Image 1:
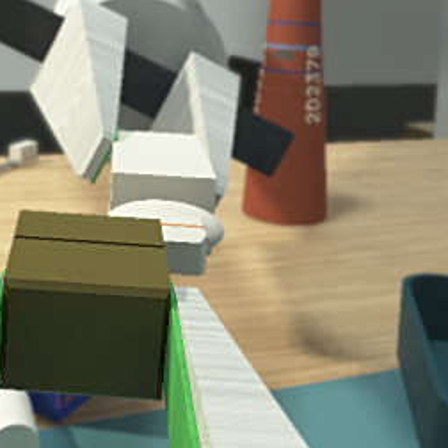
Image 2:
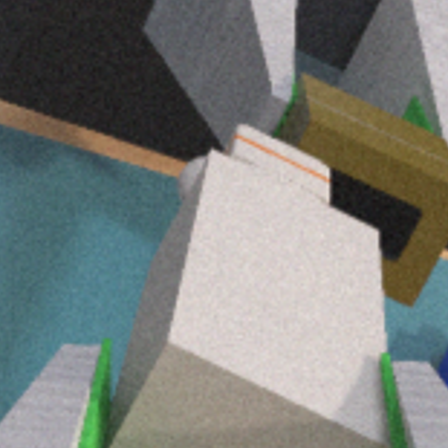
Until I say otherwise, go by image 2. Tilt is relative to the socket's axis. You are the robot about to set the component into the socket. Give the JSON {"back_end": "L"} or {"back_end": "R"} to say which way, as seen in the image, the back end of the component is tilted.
{"back_end": "L"}

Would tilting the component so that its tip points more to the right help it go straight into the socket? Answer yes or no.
no

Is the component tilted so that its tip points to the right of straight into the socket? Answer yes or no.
yes

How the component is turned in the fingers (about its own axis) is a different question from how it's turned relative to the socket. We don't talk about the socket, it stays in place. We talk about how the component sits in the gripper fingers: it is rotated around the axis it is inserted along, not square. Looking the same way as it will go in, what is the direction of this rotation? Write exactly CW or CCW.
CW

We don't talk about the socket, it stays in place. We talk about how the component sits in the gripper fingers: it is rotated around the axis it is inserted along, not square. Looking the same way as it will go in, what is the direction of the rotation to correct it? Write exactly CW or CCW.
CCW

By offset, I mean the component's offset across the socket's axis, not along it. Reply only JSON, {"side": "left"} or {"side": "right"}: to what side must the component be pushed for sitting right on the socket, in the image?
{"side": "right"}

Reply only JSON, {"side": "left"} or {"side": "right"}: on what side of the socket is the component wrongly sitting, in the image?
{"side": "left"}

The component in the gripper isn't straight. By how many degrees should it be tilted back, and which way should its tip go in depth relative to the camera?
4°, tip away from the camera

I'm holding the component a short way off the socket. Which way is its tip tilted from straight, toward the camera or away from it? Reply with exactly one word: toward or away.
toward

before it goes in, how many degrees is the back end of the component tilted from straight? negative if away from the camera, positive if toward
-4°

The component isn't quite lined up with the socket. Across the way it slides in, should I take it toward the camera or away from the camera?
away

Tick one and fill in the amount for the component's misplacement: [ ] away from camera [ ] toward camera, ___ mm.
Toward camera, 9 mm
